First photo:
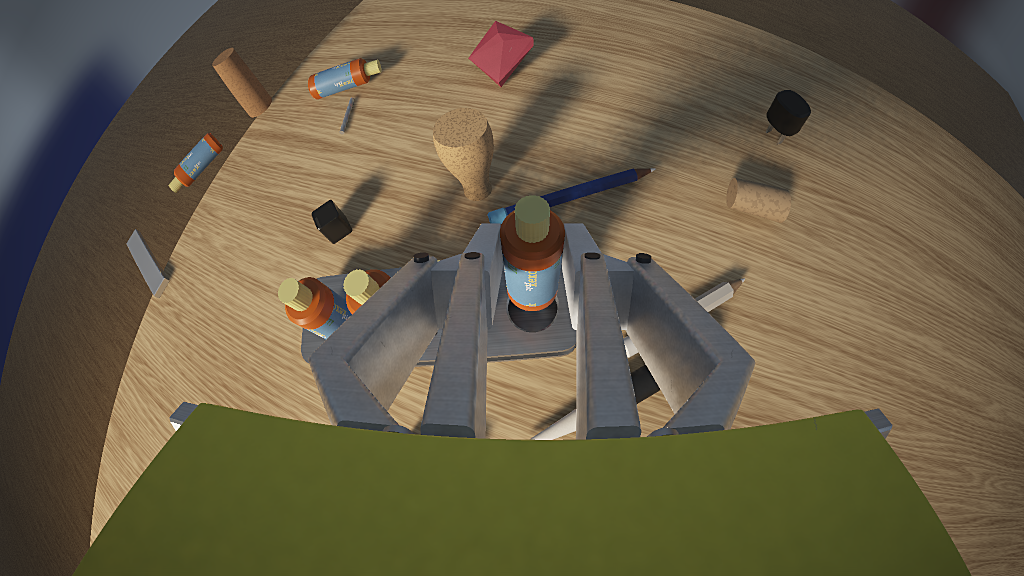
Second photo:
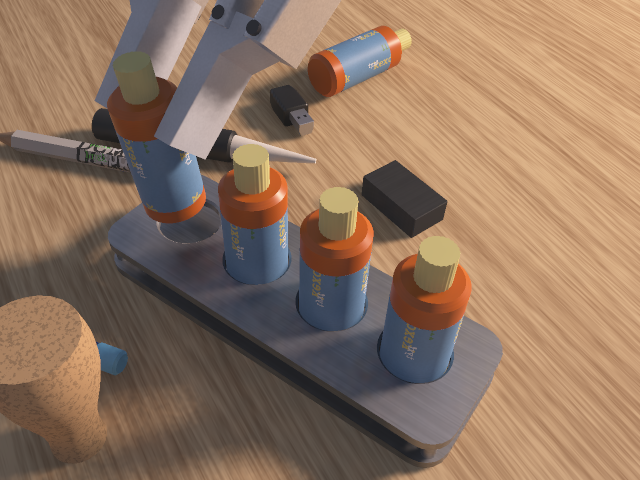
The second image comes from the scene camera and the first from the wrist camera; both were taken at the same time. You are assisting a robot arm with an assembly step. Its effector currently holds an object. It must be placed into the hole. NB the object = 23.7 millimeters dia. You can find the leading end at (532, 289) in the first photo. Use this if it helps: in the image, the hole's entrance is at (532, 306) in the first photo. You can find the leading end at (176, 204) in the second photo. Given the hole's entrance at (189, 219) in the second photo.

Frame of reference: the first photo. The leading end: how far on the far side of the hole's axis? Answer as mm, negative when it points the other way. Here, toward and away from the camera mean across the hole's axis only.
4.8
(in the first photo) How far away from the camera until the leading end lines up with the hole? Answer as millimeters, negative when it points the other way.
-4.8
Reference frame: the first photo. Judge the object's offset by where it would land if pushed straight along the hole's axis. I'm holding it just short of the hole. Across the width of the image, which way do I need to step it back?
To the left.
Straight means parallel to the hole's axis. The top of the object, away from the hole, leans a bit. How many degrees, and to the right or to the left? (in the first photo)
3° to the right
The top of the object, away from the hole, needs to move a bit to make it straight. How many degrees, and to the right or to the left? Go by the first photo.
3° to the left
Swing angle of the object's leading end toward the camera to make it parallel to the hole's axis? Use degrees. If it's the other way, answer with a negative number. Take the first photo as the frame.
-4
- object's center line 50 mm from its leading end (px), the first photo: (532, 231)
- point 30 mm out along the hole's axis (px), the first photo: (529, 285)
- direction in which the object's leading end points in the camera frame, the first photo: [0.05, 0.42, 0.91]
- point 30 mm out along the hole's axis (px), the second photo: (180, 162)
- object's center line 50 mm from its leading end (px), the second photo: (143, 98)
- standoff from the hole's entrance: 11.6 mm
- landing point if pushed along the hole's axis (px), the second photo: (180, 225)
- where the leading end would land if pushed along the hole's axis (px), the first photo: (533, 297)
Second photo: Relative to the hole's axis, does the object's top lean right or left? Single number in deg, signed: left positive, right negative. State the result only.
5
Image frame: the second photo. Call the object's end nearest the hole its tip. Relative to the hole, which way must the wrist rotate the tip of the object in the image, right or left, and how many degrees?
Left, 5 degrees
